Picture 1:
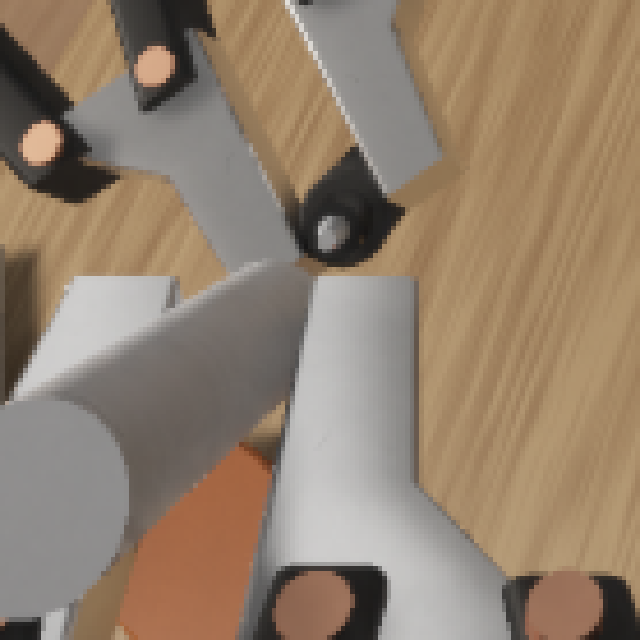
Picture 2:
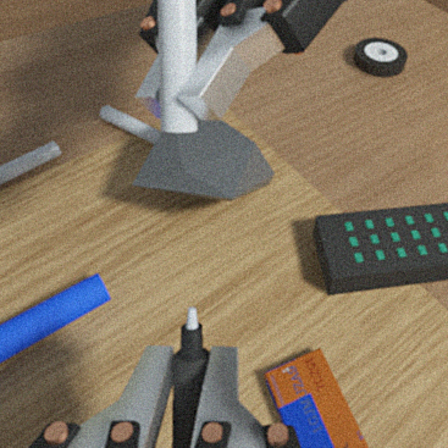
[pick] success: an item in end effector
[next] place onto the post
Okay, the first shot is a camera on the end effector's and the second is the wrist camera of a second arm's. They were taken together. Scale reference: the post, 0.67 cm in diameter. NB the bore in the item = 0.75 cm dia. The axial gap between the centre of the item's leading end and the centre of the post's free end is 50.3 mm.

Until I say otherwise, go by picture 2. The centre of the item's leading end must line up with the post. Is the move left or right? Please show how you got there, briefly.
Leading end at (179, 131), post at (191, 308)
Gap along the axis ≈ 50.3 mm
Pushed straight on, it lands at (178, 307)
Its miss has a component of 13.5 px left
Scale that way ≈ 3.63 px/mm
Offset = 13.5 / 3.63 = 3.7 mm
Answer: Right

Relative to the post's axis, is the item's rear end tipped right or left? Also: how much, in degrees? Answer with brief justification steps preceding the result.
Leading end at (179, 131)
30 mm back along its center line: (177, 20)
If it were straight, that would be at (179, 21)
The difference has a component of 2.1 px left
At about 3.79 px/mm, that's 2.1 / 3.79 = 0.6 mm
Its rear end leans asin(0.6 / 30) = 1° that way, so its leading end points right
Answer: 1 degree left

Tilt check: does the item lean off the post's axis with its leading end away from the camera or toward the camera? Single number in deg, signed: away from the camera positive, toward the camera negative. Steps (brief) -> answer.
If it were straight, the item would be seen about 88° from end-on
It's seen about 84° from end-on
Its rear end leans 88 - 84 = 4° toward the camera, so its leading end points away from the camera
Answer: 4
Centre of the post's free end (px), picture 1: (326, 240)
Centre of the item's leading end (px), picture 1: (268, 326)
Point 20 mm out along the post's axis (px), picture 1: (293, 278)
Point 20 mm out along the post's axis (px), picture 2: (192, 238)
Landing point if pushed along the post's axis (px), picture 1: (357, 219)

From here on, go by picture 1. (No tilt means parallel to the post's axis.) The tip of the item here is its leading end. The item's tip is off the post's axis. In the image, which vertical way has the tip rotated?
Down

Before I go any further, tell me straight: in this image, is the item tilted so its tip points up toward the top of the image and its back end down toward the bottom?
No
